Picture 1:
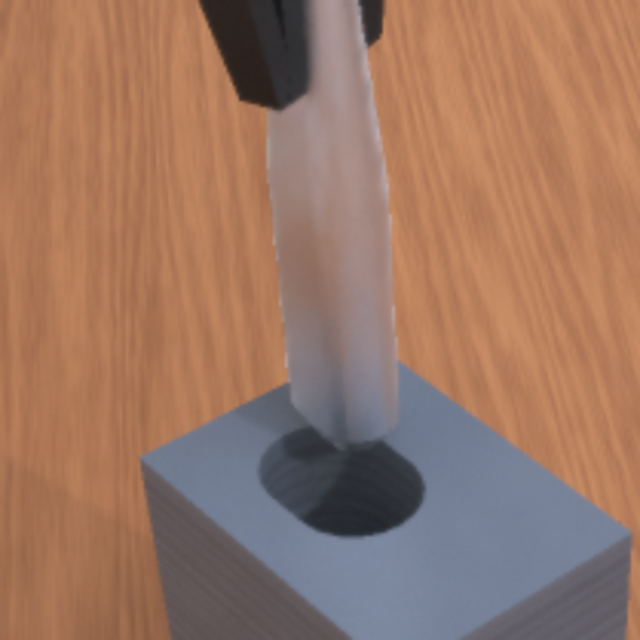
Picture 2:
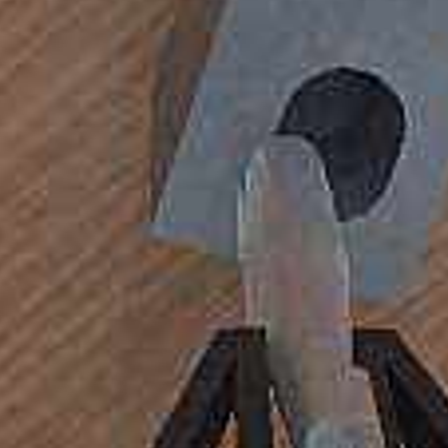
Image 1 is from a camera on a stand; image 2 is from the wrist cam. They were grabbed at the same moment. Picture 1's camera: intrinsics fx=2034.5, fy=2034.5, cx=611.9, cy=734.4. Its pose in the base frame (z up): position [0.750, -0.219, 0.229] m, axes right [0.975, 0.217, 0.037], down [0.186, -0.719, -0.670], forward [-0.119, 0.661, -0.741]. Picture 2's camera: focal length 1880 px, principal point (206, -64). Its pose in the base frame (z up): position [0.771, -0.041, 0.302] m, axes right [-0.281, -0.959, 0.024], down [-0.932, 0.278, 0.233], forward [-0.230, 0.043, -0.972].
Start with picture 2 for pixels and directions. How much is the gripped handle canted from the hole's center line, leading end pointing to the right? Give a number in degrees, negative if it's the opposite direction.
0
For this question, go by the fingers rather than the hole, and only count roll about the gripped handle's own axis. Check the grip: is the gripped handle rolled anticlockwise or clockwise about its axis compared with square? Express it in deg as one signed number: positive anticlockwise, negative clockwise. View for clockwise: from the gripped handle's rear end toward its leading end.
-18
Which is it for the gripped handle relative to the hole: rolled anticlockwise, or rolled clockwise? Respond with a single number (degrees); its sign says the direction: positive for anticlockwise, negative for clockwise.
0
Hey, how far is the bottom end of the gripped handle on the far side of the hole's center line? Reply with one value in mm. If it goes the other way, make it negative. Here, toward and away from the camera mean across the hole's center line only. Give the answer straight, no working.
+2.8
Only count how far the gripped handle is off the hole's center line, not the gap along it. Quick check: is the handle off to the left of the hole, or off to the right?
It's off to the left.
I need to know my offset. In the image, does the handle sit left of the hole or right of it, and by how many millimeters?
Left of it, 8.7 mm
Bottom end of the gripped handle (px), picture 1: (346, 430)
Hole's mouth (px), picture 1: (341, 479)
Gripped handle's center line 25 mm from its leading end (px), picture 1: (333, 262)
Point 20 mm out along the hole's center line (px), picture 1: (330, 346)
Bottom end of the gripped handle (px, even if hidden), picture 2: (277, 179)
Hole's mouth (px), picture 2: (336, 146)
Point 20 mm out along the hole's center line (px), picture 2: (351, 201)
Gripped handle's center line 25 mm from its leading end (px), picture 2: (290, 252)
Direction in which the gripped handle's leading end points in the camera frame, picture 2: [-0.03, -0.23, 0.97]
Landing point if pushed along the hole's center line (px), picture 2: (277, 179)
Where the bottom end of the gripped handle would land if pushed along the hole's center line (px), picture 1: (346, 431)
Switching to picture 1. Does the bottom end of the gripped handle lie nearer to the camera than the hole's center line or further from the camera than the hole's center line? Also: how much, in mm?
Further, 9.1 mm
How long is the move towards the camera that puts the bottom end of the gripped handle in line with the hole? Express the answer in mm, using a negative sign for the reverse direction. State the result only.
+9.1
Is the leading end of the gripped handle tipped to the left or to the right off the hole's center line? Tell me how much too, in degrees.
0°
